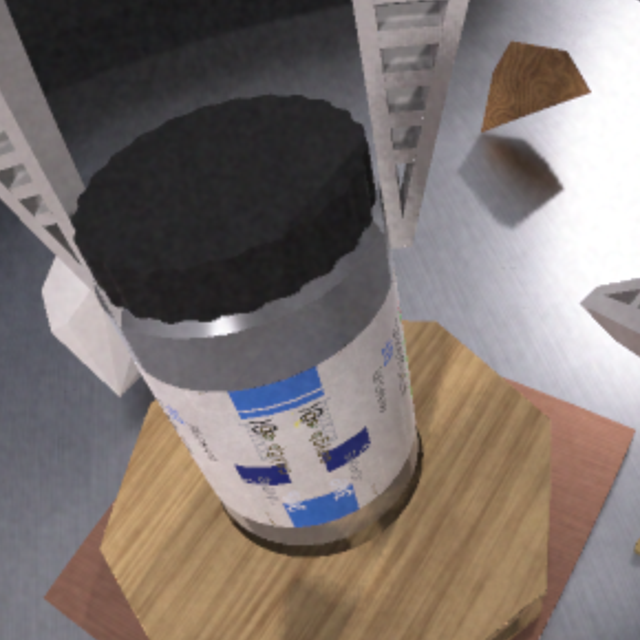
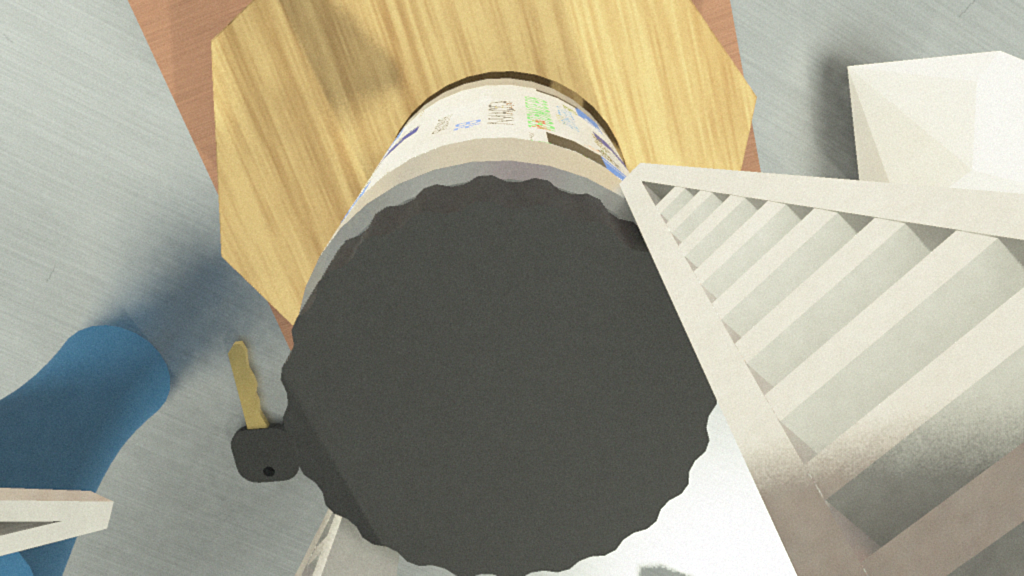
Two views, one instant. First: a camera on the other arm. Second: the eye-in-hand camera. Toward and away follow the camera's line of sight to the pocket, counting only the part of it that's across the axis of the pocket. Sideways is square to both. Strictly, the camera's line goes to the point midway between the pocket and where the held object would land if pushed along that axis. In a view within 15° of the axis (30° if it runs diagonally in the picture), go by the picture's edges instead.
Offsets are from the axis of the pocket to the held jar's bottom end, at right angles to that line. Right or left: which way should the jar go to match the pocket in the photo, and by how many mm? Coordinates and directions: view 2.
Right, 1 mm
